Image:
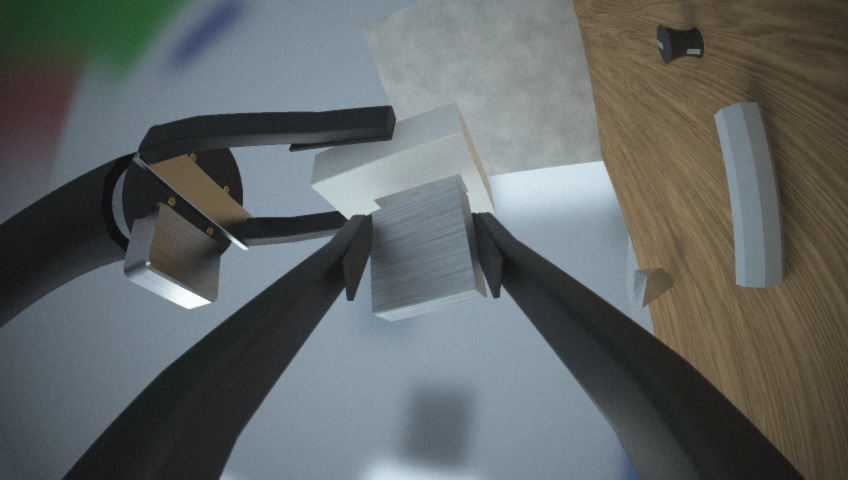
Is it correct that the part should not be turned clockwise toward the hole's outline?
No
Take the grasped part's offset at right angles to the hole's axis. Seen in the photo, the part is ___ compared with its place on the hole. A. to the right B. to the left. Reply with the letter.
B
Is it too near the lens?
Yes
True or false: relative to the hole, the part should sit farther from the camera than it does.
True
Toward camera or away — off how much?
5.4 mm toward the camera.
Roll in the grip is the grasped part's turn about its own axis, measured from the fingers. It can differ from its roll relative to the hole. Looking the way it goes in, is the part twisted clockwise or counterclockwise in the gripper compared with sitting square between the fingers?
It's twisted counterclockwise in the gripper.
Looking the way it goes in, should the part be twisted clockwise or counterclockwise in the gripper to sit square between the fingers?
It should be twisted clockwise in the gripper.
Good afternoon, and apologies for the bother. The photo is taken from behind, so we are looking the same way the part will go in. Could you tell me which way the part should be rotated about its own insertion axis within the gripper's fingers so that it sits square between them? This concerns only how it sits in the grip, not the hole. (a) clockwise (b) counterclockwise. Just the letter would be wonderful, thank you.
a
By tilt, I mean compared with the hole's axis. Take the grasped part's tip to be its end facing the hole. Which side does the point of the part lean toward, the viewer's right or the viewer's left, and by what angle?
The viewer's left, 2°
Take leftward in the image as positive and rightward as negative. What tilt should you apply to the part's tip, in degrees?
-2°
